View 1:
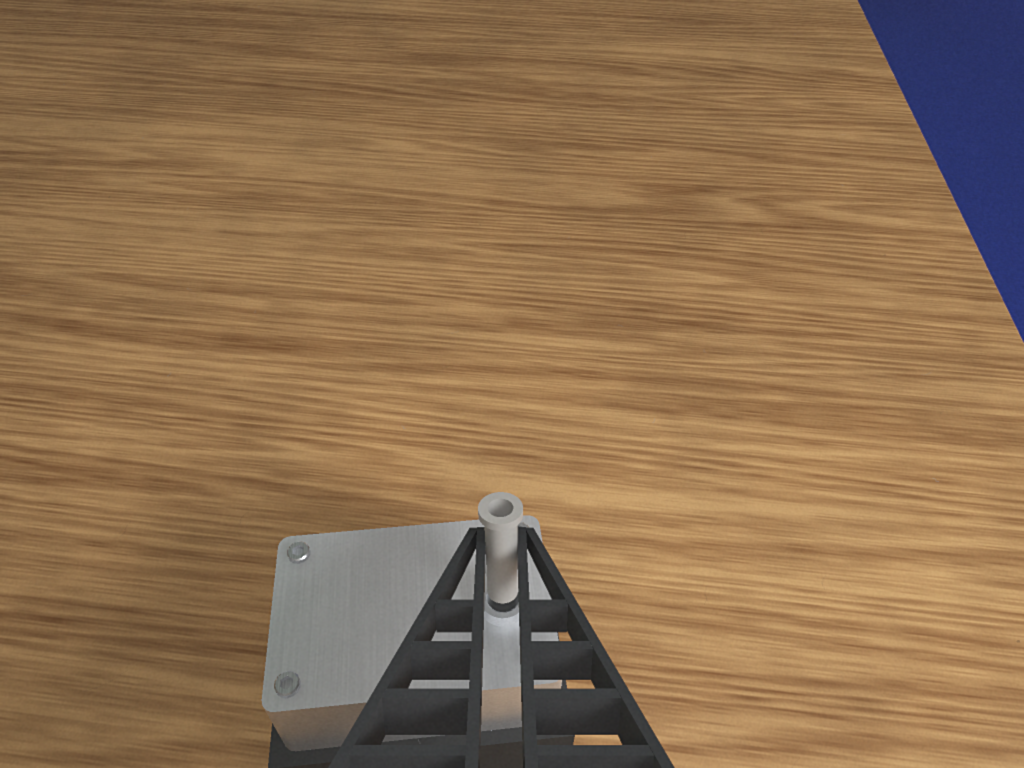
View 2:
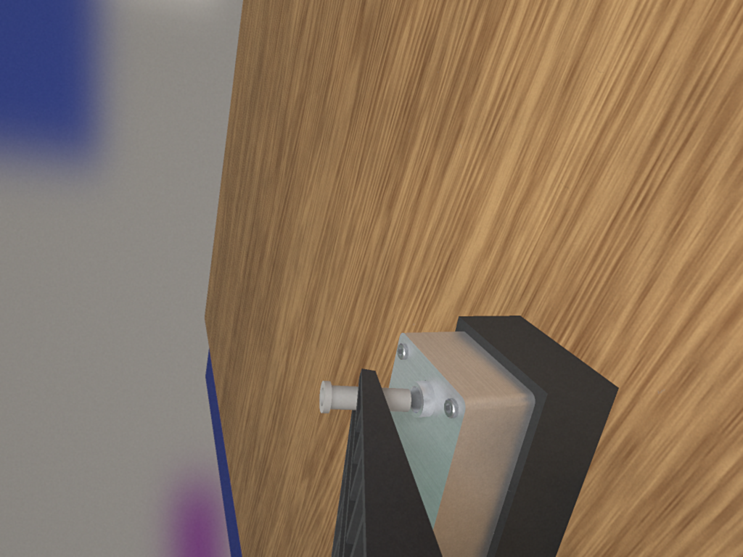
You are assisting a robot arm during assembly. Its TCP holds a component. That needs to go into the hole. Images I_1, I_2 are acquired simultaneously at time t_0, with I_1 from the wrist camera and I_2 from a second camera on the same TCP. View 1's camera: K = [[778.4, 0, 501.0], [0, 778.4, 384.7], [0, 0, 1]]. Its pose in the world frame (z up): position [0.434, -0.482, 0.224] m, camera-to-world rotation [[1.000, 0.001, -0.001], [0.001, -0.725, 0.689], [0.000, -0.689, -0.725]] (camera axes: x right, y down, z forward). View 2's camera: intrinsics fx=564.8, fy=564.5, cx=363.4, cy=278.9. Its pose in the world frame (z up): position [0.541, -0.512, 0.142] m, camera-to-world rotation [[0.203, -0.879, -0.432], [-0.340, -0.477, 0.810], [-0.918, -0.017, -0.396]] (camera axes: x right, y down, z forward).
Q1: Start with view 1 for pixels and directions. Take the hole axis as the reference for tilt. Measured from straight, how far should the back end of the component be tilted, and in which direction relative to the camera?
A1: 11°, toward the camera
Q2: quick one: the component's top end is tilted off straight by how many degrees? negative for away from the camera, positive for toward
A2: -11°
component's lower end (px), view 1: (502, 590)
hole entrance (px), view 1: (502, 596)
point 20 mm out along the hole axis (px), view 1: (503, 550)
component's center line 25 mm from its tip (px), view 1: (500, 514)
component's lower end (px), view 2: (407, 400)
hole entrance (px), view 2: (414, 399)
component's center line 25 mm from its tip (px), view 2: (328, 397)
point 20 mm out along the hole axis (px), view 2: (356, 403)
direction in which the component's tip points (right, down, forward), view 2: [0.97, 0.09, 0.23]
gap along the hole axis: 0.26 cm
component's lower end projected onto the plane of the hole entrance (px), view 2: (415, 399)
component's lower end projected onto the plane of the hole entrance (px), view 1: (502, 596)
